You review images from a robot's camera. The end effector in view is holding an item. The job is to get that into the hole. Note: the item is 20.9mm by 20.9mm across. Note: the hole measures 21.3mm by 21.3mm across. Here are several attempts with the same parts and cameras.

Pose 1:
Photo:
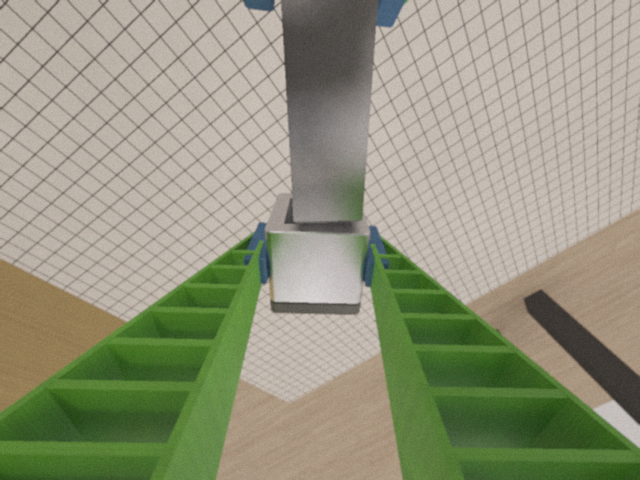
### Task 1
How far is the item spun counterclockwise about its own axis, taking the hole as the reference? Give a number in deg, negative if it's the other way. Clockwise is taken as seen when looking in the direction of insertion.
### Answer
2.4
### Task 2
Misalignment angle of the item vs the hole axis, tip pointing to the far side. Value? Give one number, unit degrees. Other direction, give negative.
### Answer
0.0
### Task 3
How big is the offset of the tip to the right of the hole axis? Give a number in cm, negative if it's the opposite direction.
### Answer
0.27
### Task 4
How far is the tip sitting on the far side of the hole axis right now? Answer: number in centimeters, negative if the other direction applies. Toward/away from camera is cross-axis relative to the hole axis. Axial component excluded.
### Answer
-0.18
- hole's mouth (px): (318, 210)
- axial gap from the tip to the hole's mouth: 0.10 cm

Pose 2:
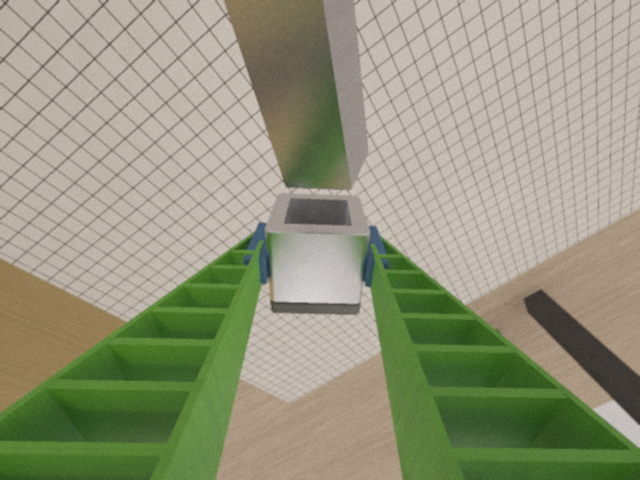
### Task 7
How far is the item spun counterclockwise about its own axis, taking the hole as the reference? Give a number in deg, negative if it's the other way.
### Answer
-20.6
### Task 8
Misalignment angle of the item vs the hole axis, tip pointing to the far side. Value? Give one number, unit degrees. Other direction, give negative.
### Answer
13.3
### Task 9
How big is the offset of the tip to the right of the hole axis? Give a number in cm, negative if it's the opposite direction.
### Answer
0.31
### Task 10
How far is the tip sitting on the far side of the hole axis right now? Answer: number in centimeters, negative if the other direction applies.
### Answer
-0.11
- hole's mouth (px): (318, 210)
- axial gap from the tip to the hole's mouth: 1.38 cm

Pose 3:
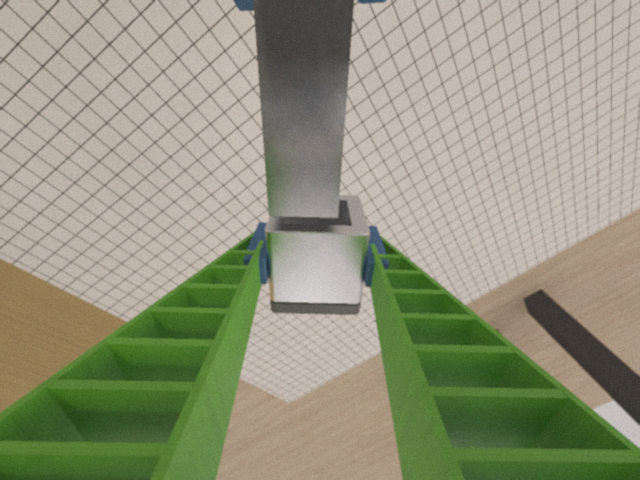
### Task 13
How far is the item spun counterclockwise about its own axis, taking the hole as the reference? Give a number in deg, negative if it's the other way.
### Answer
0.9
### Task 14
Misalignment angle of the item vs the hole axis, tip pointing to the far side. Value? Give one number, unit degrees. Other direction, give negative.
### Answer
3.5
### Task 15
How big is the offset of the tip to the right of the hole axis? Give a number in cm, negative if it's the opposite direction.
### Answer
-0.47
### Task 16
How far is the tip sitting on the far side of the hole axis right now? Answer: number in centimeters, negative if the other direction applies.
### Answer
-0.13
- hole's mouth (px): (318, 210)
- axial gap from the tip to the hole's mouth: 0.26 cm

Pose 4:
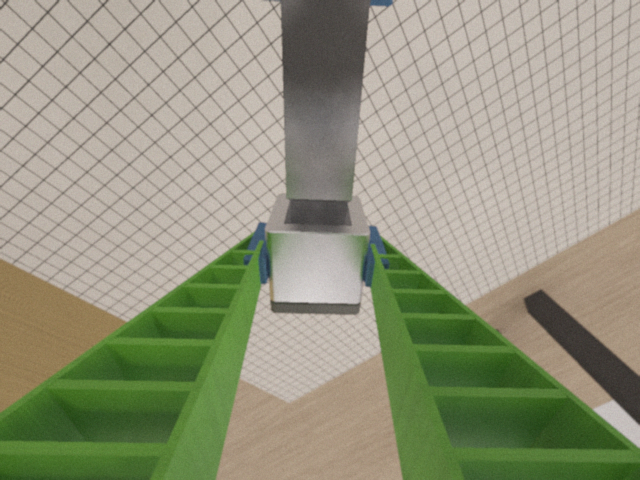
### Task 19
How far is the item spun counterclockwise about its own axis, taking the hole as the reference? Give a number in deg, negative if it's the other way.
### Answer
-0.2
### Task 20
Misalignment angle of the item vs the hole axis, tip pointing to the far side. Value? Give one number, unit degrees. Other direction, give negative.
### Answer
0.0
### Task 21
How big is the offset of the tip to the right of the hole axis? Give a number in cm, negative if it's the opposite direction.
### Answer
0.02
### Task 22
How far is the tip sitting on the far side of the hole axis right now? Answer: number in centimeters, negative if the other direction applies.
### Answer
0.51
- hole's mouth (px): (318, 210)
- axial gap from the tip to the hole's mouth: 0.50 cm

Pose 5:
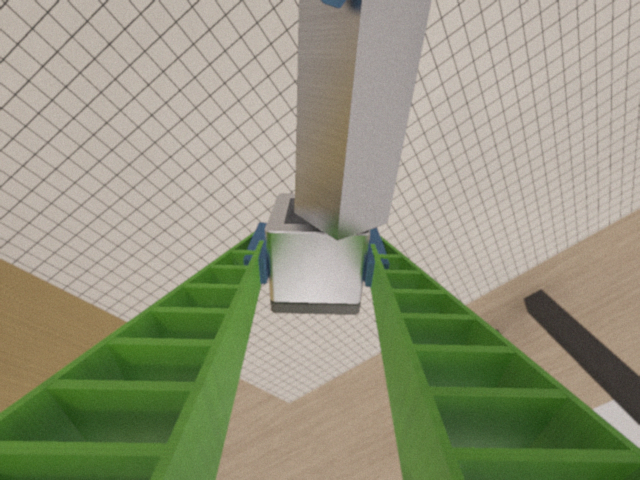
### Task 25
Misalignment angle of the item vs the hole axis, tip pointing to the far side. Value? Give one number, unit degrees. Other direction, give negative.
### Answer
-0.1
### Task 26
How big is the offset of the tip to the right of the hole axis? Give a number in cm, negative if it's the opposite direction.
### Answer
0.74
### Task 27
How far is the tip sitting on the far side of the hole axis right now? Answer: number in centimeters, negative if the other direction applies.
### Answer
-0.83
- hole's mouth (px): (318, 210)
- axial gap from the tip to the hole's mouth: 0.05 cm

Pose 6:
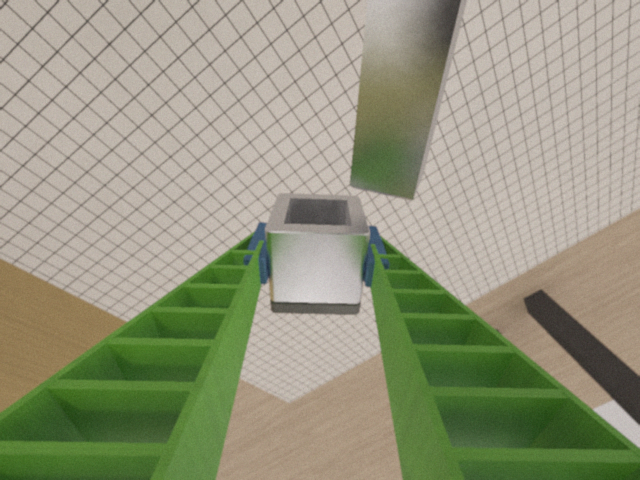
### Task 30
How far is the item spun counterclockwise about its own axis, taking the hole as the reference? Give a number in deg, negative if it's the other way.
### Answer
-23.8
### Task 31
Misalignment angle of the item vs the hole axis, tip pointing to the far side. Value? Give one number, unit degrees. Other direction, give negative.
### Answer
5.2
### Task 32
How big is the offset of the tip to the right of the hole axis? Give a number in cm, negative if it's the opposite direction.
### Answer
2.27
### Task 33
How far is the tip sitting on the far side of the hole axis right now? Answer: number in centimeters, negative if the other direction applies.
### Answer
0.87
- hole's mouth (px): (318, 210)
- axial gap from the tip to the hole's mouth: 0.85 cm
